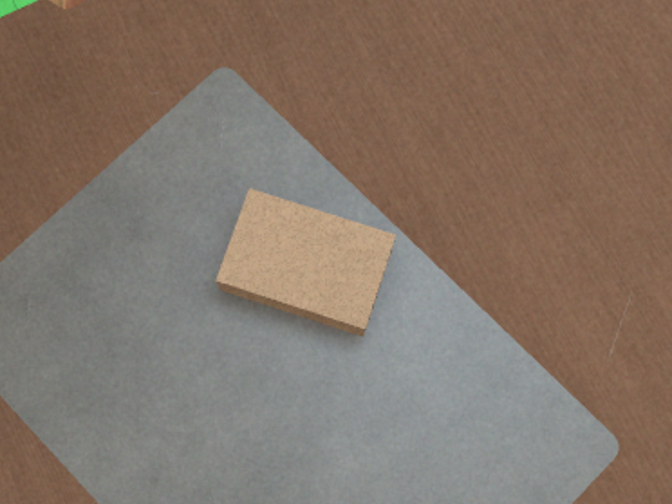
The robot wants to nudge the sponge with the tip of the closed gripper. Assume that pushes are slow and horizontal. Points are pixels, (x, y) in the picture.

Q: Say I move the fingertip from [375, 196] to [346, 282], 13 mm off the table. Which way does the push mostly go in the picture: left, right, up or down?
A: down

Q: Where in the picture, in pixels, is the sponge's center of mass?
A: [306, 262]

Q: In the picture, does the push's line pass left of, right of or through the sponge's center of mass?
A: Right of it

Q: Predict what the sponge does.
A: It slides, and turns clockwise by about 30° (seen from above).
